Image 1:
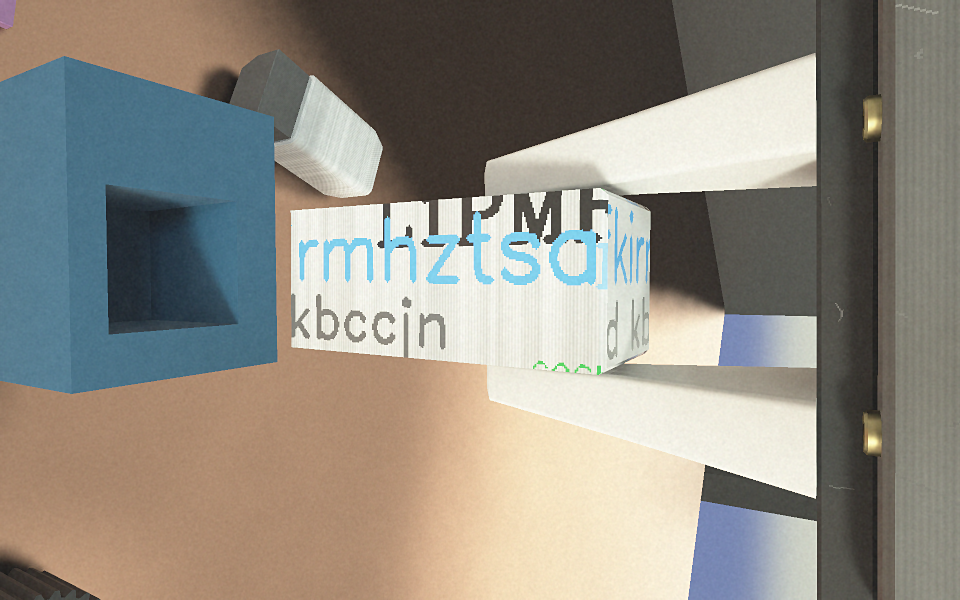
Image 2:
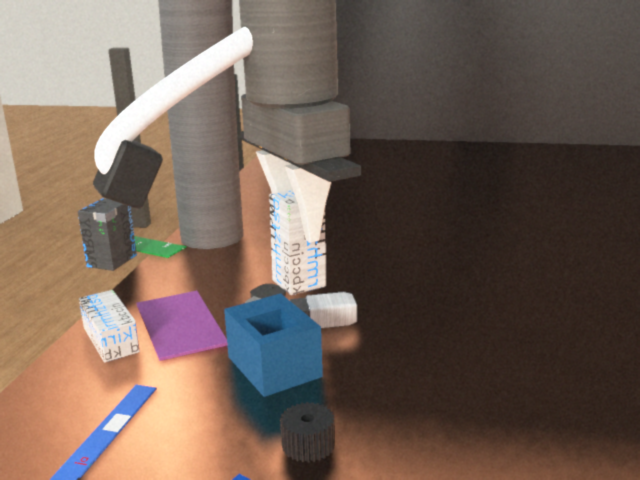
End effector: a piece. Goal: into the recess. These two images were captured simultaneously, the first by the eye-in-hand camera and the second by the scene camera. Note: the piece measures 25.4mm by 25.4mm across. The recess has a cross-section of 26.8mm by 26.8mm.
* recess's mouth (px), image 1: (178, 261)
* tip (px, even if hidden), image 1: (336, 278)
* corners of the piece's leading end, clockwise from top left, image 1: (291, 215), (373, 225), (373, 331), (291, 341)
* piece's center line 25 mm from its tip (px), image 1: (437, 279)
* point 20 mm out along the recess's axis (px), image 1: (244, 258)
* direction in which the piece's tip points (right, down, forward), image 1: [-0.87, -0.02, 0.49]
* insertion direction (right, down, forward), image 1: [-0.86, 0.00, 0.51]
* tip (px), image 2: (298, 284)
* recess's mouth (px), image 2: (272, 321)
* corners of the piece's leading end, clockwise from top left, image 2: (274, 281), (305, 273), (323, 286), (291, 295)
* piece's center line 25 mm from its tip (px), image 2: (298, 248)
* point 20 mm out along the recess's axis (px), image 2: (270, 294)
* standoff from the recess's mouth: 24 mm
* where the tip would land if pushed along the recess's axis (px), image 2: (300, 316)
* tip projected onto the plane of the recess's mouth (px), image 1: (259, 279)
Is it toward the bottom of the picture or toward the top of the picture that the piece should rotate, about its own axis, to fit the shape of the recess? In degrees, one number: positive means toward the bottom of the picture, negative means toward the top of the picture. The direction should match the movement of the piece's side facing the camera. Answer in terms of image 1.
0
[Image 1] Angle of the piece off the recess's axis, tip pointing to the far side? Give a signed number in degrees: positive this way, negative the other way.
-1
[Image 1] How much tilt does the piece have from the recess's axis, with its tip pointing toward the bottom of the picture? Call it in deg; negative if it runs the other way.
-1
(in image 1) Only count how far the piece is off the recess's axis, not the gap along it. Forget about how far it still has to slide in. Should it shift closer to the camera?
Yes
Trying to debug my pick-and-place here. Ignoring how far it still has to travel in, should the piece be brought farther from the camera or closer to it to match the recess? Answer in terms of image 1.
Closer
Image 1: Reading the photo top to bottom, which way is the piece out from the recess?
Toward the bottom
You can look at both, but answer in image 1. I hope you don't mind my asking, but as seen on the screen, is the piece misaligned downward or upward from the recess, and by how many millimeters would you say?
Downward, 4 mm
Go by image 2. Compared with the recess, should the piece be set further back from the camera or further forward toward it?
Further forward
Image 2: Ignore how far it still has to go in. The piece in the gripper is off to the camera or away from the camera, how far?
Away from the camera, 5 mm.
